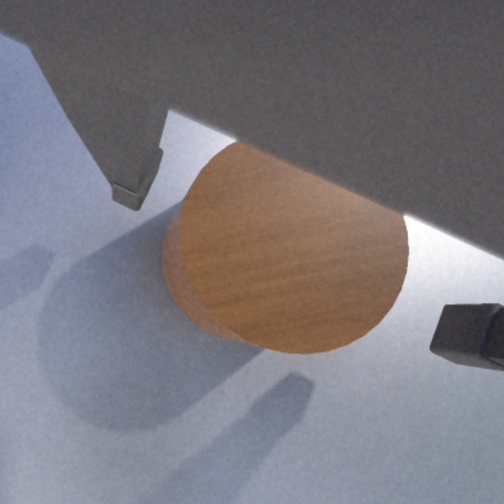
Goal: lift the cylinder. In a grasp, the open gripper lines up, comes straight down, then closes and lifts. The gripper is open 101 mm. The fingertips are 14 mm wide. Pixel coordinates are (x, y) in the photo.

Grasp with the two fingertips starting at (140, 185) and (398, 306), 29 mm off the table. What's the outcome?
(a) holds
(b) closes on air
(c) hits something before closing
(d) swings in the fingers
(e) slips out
a
